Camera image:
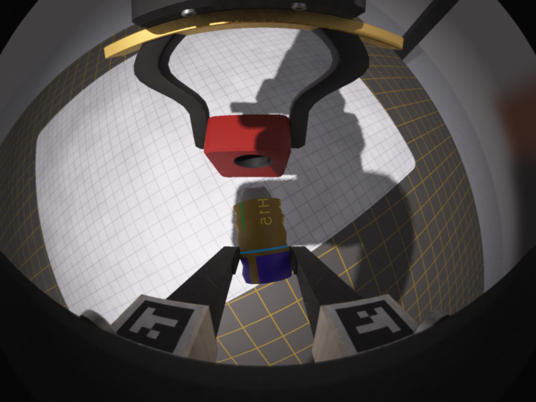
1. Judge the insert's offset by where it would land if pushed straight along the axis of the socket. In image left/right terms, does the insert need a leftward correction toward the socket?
Yes
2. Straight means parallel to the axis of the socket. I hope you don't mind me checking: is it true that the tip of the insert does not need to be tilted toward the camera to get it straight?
No
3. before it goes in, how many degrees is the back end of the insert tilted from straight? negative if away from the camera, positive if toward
+5.5°
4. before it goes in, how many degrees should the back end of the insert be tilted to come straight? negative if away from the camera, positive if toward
-5.5°
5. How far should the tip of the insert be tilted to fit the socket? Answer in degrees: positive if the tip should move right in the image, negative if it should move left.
+8.5°
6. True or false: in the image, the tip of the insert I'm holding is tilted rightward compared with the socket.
False
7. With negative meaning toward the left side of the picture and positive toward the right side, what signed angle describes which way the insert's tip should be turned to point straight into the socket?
+8.5°
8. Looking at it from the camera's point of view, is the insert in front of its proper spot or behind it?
behind
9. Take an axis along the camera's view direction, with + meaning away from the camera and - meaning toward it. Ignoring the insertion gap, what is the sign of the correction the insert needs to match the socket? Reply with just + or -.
-
